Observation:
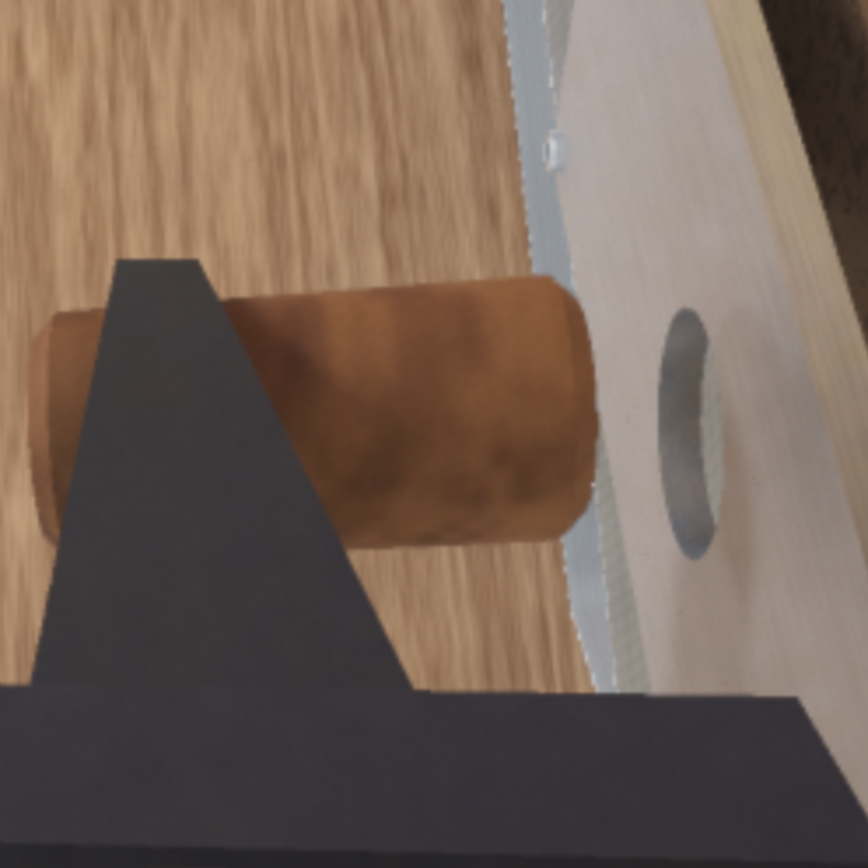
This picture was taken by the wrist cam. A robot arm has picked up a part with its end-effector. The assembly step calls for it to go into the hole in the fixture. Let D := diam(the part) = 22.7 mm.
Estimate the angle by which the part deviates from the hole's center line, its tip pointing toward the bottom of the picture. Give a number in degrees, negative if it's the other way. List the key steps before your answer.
Tip at (574, 407)
30 mm back along its center line: (219, 428)
If it were straight, that would be at (219, 428)
The difference has a component of 0.3 px toward the bottom of the picture
At about 11.29 px/mm, that's 0.3 / 11.29 = 0.0 mm
Its rear end leans asin(0.0 / 30) = 0° that way
Final answer: 0
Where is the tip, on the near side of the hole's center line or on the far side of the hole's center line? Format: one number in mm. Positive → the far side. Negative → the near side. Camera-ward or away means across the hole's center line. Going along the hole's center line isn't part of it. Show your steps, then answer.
Tip at (574, 407), hole at (688, 434)
Gap along the axis ≈ 11.8 mm
Pushed straight in, it lands at (722, 398)
Its miss has a component of 35.5 px to the near side
Scale that way ≈ 3.06 px/mm
Offset = 35.5 / 3.06 = 11.6 mm
Final answer: -11.6
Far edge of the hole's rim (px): (657, 435)
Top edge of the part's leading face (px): (570, 297)
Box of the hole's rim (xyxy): [657, 307, 723, 560]
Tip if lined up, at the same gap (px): (552, 442)
